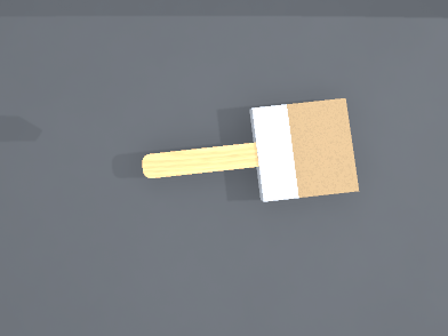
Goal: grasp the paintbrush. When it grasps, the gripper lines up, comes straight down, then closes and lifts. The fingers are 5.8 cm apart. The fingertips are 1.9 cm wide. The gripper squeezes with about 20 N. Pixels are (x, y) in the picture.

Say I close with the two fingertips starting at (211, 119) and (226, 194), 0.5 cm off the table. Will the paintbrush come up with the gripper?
Yes
